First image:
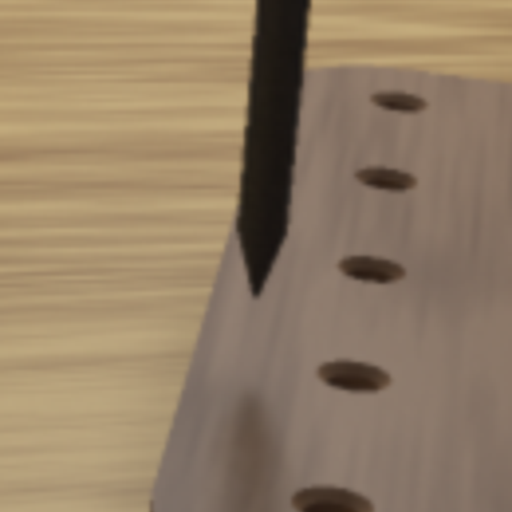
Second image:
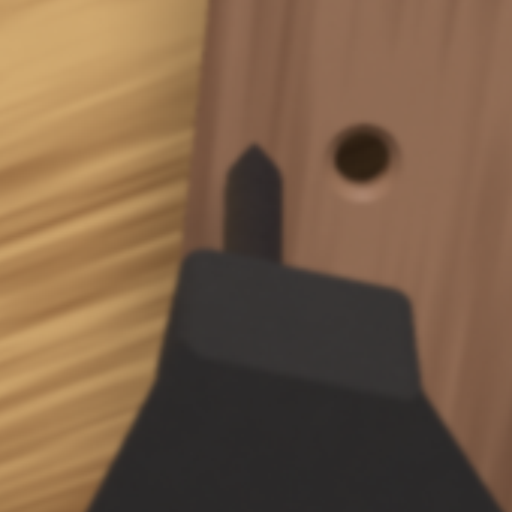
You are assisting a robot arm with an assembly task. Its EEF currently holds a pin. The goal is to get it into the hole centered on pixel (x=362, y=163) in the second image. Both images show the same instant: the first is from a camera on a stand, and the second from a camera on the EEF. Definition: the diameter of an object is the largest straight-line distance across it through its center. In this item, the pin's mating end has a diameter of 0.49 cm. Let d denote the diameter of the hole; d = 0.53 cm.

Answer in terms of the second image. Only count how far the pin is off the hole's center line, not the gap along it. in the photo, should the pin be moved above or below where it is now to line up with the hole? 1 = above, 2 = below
2
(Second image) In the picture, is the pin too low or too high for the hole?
It's too high in the picture.
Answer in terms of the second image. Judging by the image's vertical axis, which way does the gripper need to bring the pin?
Down
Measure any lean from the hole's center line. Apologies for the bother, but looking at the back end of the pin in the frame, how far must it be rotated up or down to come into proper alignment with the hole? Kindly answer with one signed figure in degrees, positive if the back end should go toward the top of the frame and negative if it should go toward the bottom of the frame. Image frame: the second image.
+10°
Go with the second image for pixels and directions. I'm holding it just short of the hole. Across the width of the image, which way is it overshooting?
To the left.
